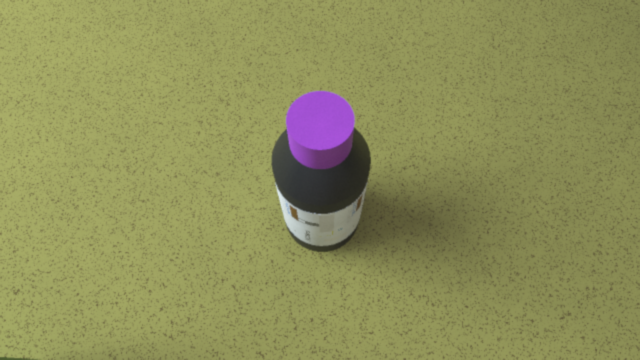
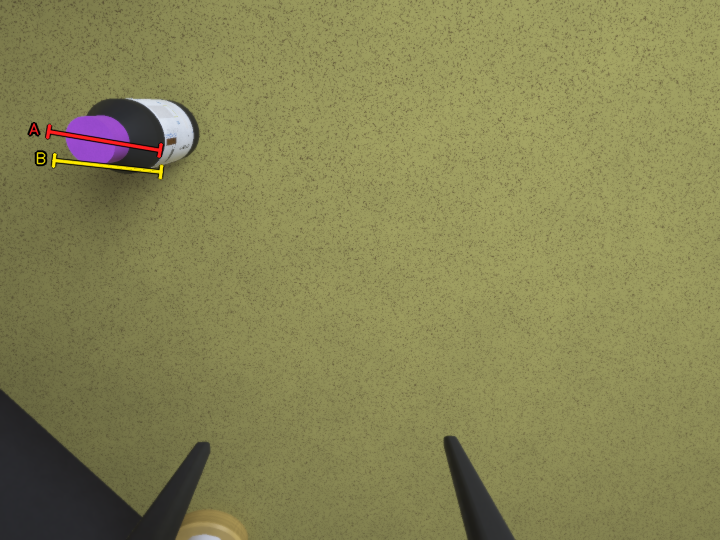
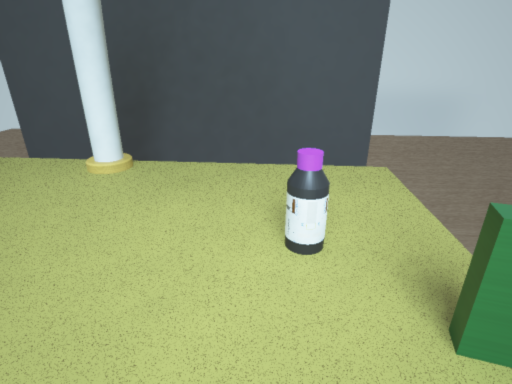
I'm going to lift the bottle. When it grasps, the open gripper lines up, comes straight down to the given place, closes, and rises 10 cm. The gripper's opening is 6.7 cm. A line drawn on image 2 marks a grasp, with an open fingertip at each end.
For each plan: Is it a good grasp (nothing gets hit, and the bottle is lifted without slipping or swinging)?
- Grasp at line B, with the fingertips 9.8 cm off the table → No.
